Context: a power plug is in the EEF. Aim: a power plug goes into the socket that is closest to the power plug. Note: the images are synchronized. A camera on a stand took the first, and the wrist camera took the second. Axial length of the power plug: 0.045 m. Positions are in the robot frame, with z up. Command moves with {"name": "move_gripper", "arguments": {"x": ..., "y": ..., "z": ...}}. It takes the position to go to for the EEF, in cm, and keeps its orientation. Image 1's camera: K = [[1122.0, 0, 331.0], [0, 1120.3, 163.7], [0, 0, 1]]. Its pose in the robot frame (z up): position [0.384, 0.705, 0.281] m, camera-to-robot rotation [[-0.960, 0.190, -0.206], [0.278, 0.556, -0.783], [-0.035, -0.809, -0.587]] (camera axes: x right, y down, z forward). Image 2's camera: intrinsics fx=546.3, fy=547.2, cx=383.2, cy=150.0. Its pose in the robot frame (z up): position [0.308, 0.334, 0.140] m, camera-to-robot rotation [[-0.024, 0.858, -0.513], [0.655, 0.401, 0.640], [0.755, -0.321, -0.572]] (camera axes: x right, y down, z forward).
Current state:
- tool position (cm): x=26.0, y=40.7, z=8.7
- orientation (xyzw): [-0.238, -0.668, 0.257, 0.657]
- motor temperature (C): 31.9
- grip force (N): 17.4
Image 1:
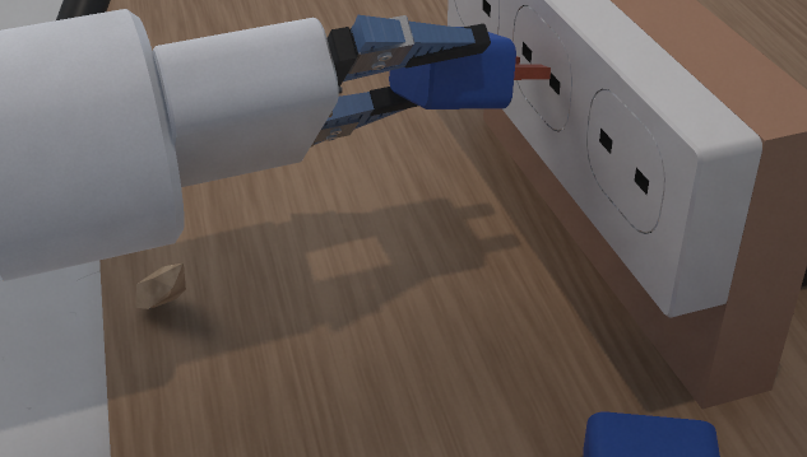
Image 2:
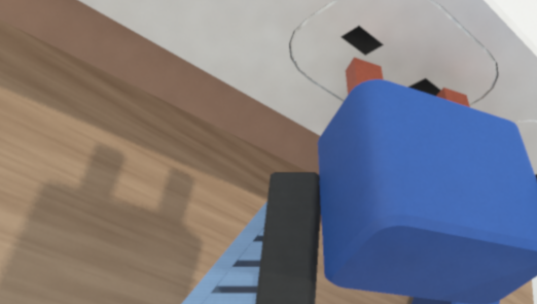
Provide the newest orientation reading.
[-0.238, -0.668, 0.257, 0.657]

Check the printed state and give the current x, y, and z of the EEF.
x=26.0, y=40.7, z=8.7

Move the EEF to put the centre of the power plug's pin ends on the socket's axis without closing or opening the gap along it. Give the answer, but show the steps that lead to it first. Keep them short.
Now at x=26.0, y=40.7, z=8.7
Move by x=0.0, y=-0.1, z=-0.2
x: 26.0 + 0.0 = 26.0
y: 40.7 - 0.1 = 40.6
z: 8.7 - 0.2 = 8.5
Final answer: {"name": "move_gripper", "arguments": {"x": 26.0, "y": 40.6, "z": 8.5}}
